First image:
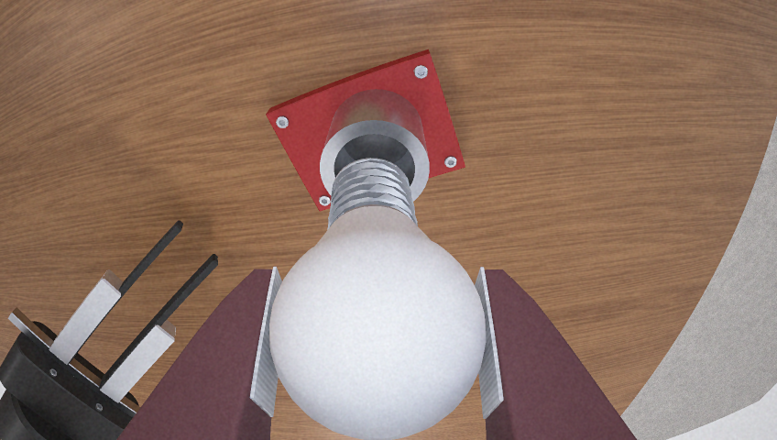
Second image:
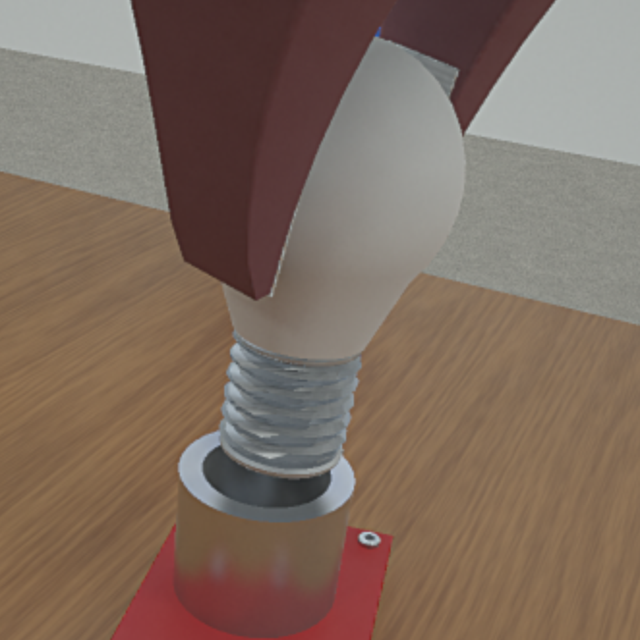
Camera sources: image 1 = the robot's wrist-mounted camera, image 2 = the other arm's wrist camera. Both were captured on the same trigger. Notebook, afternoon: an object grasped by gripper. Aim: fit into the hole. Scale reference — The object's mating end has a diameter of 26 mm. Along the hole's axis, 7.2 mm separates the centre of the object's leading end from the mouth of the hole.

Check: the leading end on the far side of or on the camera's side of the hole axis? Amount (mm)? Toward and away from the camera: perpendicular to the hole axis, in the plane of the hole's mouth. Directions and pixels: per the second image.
Camera's side, 2 mm

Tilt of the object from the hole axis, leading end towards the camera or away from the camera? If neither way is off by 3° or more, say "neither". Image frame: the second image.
neither

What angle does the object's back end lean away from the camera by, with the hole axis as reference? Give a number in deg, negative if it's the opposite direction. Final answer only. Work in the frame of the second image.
+2

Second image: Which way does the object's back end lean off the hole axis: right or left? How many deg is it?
Right, 3°

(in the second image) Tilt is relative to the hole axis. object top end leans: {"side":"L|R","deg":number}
{"side":"R","deg":3}
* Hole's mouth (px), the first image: (374, 170)
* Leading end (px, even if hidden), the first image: (370, 190)
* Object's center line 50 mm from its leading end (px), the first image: (376, 314)
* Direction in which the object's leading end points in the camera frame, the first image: [-0.06, -0.63, 0.78]
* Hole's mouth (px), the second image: (266, 470)
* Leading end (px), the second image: (279, 448)
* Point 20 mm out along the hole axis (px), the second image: (276, 386)
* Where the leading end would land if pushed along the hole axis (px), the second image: (276, 477)
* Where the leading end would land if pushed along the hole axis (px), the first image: (371, 178)

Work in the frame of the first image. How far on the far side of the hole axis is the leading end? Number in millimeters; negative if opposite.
+3

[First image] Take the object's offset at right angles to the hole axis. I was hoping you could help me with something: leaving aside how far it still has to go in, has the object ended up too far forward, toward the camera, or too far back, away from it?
back
